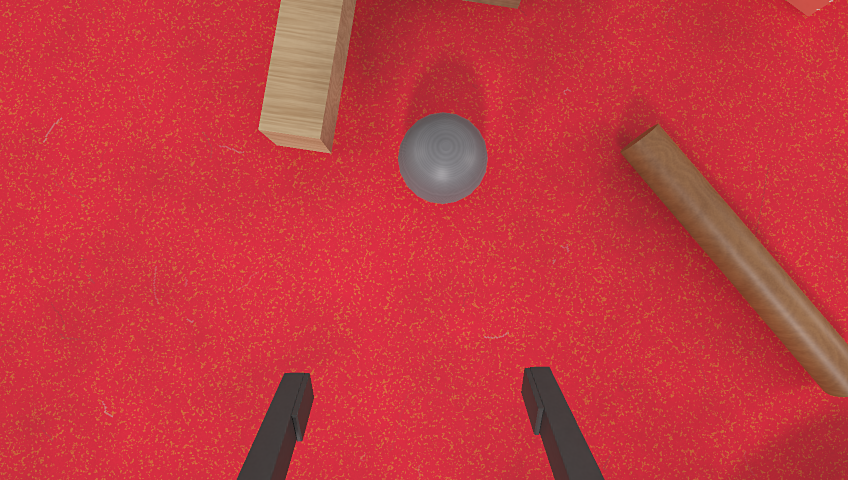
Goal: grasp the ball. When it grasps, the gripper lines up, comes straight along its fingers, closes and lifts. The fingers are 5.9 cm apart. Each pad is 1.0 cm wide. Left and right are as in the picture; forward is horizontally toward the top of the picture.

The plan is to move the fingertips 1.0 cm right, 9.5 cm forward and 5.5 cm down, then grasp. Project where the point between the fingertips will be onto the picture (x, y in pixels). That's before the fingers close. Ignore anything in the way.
[439, 118]

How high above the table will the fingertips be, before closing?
3.3 cm

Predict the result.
It slips out as the fingers close.
